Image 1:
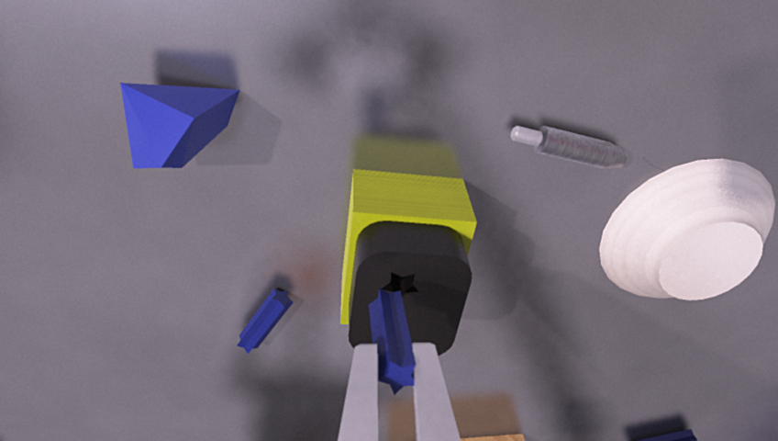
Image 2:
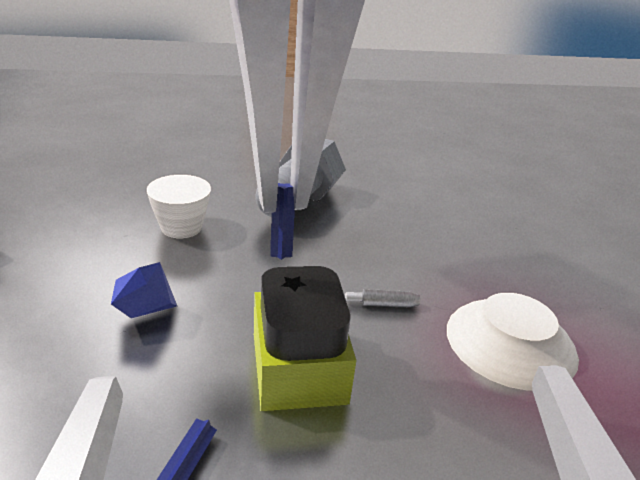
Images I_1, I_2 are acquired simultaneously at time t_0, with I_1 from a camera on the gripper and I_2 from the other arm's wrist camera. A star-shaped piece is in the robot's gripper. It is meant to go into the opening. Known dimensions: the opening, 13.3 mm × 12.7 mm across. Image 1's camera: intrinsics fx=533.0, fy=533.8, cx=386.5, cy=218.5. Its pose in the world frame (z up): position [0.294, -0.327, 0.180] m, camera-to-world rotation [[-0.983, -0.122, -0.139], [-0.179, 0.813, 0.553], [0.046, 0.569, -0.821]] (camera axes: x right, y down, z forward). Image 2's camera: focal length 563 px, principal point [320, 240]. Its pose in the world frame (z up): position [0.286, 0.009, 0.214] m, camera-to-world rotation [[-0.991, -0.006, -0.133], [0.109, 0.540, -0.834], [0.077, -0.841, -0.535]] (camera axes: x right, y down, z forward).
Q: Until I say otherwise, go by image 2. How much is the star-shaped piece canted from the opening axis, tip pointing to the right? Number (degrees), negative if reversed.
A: 0.8

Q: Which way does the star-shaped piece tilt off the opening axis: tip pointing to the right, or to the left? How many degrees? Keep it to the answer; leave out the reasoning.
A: Right, 0.8 degrees

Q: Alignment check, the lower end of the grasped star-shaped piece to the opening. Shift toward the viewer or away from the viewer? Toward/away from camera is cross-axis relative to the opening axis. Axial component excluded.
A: Toward

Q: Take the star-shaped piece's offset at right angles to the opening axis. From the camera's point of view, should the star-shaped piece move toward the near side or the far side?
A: Toward the near side.

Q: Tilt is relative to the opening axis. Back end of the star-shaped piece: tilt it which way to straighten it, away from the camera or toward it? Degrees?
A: Toward the camera, 11.7°

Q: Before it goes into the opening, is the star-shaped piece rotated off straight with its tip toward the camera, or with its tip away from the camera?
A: It's rotated with its tip toward the camera.

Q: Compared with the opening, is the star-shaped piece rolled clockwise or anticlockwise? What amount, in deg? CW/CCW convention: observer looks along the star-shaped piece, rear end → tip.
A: Clockwise, 5.4 degrees

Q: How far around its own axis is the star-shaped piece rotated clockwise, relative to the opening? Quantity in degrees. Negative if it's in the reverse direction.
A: 5.4
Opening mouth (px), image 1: [400, 285]
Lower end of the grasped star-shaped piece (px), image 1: [386, 301]
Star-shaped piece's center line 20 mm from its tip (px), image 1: [393, 341]
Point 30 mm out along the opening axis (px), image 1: [407, 355]
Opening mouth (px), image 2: [293, 283]
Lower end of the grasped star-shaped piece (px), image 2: [281, 255]
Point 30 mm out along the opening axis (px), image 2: [296, 231]
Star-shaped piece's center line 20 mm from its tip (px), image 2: [282, 216]
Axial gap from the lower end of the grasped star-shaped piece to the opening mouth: 0.0134 m
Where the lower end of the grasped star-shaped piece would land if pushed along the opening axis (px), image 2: [280, 277]
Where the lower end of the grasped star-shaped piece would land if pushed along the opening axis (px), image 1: [384, 273]

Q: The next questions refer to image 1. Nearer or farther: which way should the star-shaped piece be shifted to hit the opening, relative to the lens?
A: Farther

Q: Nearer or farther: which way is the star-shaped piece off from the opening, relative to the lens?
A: Nearer
